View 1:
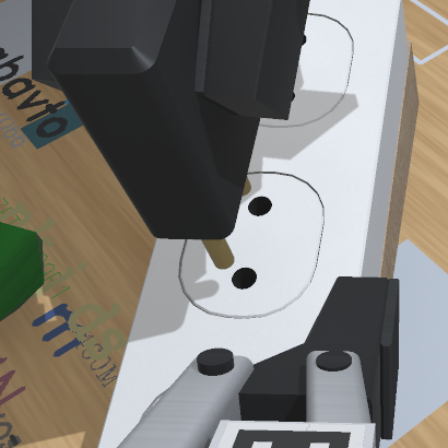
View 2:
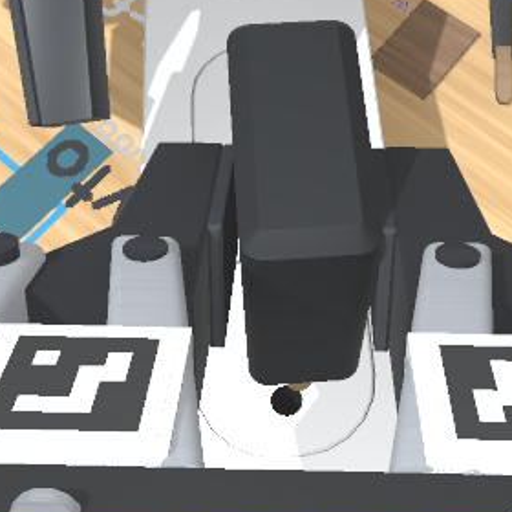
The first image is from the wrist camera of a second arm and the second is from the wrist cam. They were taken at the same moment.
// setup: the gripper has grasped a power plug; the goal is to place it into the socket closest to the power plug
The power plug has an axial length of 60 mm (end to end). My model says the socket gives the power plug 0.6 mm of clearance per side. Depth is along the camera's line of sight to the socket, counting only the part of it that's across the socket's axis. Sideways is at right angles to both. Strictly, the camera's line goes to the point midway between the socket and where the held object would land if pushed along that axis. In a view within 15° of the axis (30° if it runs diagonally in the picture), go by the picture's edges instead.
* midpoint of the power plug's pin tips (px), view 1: (233, 225)
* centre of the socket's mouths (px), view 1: (252, 241)
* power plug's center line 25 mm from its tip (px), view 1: (196, 144)
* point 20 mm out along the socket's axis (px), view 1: (226, 187)
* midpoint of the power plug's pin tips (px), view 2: (294, 325)
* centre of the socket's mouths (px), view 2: (283, 348)
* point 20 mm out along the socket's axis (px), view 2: (282, 295)
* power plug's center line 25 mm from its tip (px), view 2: (296, 257)
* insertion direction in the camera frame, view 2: [-0.01, 0.54, 0.84]
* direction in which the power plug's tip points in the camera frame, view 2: [-0.02, 0.50, 0.87]
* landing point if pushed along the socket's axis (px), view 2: (294, 344)
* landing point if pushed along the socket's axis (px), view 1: (243, 243)
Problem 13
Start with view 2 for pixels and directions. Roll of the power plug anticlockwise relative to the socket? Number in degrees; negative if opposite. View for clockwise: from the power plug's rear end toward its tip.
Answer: 1
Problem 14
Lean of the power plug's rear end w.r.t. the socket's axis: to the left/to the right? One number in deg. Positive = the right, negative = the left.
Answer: 1
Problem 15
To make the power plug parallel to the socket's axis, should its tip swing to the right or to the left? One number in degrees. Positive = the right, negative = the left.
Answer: 1
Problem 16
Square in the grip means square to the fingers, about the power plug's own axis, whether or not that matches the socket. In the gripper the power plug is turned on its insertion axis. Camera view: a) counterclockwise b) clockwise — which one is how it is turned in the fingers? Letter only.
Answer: a
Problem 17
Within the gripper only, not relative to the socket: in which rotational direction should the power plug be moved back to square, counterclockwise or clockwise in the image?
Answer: Clockwise
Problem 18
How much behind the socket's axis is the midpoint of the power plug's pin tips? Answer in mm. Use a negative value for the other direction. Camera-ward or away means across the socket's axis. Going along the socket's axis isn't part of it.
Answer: 0.9
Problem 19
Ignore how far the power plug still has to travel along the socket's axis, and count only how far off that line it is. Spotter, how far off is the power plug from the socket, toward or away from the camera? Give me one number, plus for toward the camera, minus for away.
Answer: -0.9 mm
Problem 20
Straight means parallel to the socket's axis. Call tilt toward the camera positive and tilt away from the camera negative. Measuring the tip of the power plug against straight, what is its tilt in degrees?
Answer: -3°
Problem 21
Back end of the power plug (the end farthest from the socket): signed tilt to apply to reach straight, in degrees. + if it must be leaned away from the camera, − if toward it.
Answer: 3°
